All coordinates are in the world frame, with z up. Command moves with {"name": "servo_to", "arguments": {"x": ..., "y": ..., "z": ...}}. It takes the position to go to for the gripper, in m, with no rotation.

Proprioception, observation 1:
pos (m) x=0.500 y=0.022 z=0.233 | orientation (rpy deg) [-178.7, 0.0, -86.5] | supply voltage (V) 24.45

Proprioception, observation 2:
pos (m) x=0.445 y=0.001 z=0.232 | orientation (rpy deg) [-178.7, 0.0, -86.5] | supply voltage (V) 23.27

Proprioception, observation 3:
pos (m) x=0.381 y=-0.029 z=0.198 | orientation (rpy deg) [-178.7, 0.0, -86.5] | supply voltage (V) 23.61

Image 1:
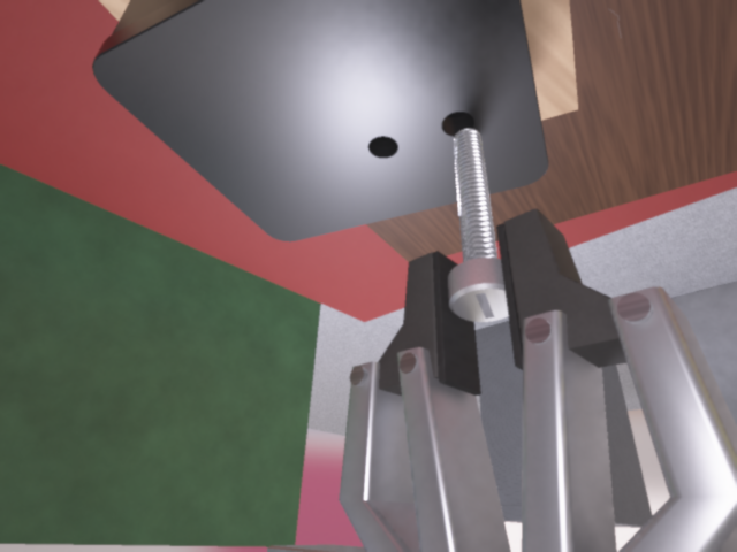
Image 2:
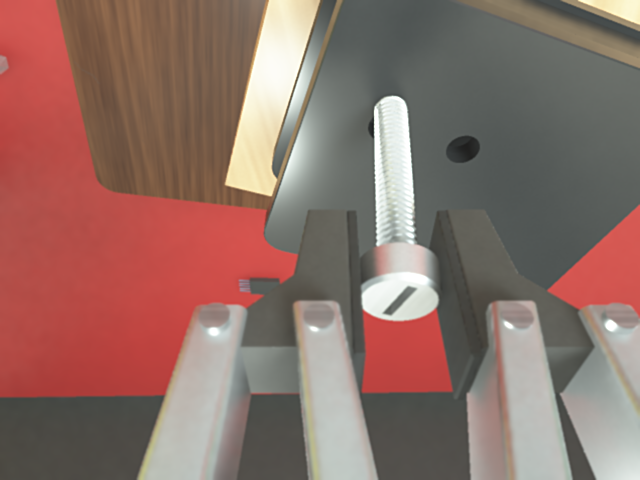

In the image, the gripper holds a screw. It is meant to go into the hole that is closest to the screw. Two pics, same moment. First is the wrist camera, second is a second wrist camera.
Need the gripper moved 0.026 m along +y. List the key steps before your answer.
Now at x=0.381 y=-0.029 z=0.198
Move by x=0.000 y=0.026 z=0.000
x: 0.381 + 0.000 = 0.381
y: -0.029 + 0.026 = -0.003
z: 0.198 + 0.000 = 0.198
Answer: {"name": "servo_to", "arguments": {"x": 0.381, "y": -0.003, "z": 0.198}}

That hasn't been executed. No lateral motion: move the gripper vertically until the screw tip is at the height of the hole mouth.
{"name": "servo_to", "arguments": {"x": 0.381, "y": -0.029, "z": 0.197}}
